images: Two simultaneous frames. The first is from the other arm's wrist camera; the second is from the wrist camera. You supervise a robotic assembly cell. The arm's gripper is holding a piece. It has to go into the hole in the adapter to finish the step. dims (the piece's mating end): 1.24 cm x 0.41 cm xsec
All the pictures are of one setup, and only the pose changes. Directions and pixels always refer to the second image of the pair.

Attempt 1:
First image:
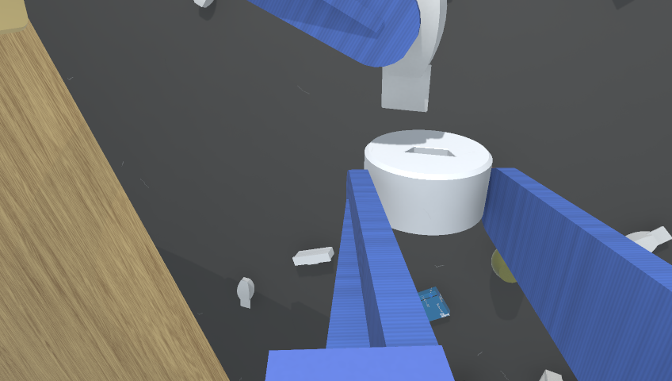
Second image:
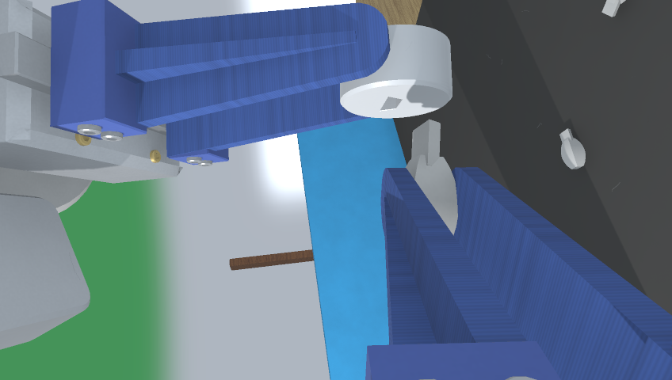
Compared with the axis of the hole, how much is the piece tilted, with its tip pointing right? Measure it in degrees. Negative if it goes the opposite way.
4
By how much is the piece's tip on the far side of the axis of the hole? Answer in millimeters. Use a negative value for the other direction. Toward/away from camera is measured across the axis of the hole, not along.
-5.6
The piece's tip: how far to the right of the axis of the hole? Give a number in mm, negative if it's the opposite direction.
9.9
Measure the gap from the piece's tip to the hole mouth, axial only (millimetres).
8.7

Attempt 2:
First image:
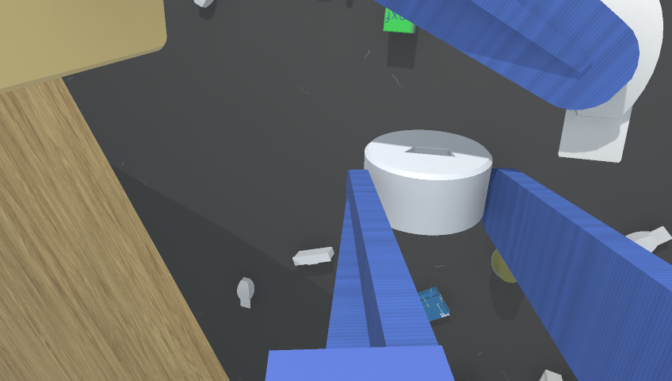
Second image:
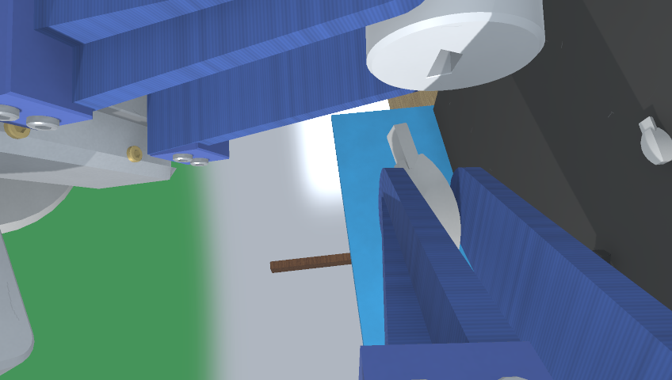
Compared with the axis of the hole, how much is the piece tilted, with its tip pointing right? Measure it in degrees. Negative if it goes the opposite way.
-17
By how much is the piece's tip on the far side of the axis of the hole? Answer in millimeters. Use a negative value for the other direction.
33.0
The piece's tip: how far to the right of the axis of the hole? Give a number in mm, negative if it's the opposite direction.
-11.5
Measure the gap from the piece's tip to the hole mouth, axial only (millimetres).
3.5

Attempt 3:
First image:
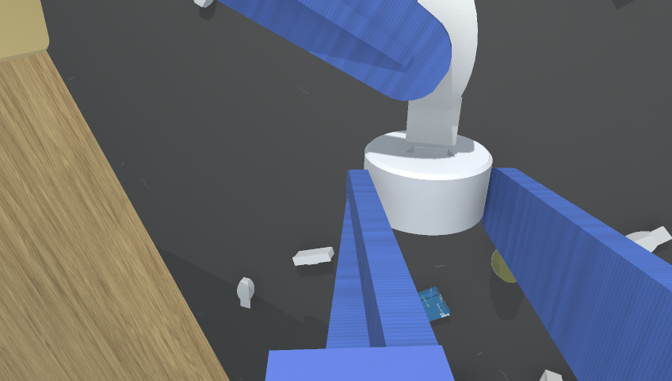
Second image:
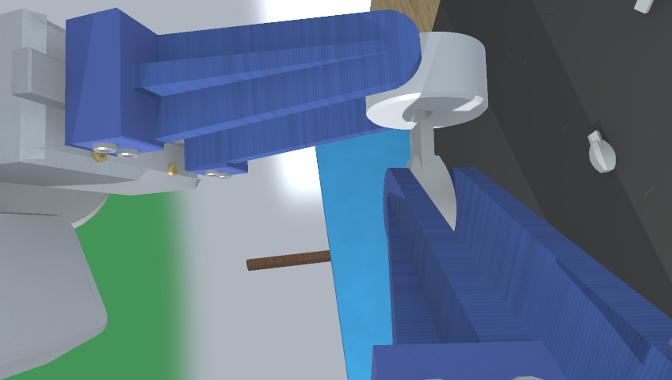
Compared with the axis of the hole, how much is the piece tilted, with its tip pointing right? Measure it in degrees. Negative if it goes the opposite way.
0
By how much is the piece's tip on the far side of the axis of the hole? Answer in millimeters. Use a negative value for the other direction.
-0.2
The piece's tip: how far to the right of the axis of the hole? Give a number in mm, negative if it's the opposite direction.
0.1
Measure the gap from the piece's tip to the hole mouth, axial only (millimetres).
2.7

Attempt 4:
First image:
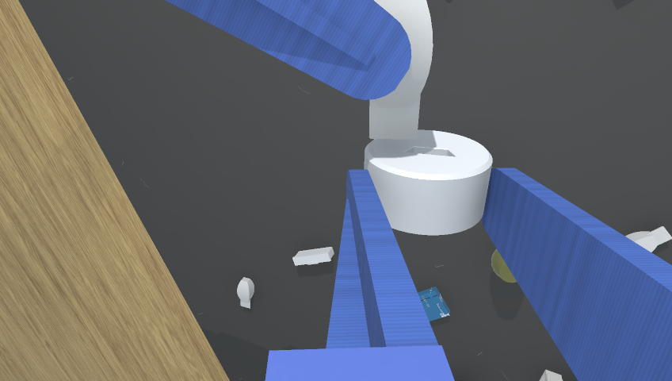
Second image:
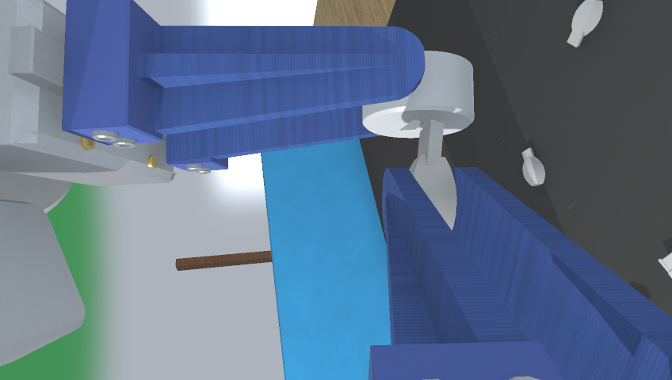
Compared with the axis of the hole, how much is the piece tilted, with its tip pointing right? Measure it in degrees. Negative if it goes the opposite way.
6
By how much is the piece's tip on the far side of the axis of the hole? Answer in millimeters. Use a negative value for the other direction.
-8.7
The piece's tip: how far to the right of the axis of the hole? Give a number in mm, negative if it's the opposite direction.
5.5
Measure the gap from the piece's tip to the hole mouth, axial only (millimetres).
2.7

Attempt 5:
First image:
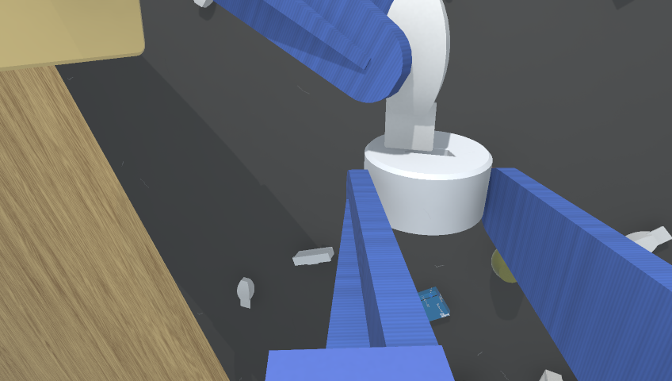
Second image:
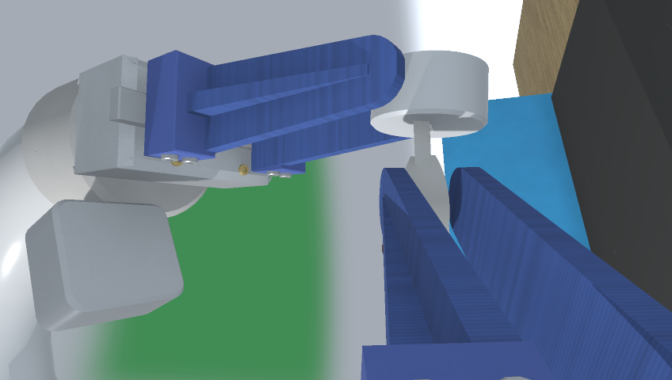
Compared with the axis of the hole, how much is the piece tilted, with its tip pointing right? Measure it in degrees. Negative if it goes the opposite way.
-4
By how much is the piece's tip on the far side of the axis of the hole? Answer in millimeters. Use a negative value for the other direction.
-5.5
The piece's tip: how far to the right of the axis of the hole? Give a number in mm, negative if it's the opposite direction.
-0.6
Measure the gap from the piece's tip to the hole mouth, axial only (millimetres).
0.5
